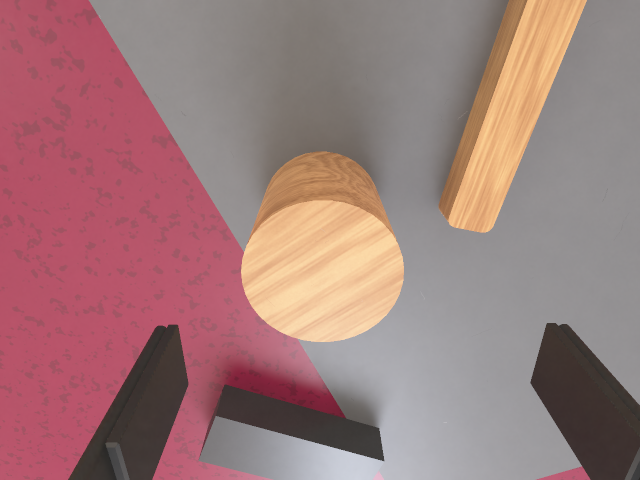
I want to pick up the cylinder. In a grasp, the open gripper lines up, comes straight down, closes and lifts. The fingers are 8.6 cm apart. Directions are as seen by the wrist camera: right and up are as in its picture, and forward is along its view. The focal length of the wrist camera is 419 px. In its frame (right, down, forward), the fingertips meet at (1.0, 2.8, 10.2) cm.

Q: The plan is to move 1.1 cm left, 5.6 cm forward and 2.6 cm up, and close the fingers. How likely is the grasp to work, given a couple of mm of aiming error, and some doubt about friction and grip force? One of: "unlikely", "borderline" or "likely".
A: likely
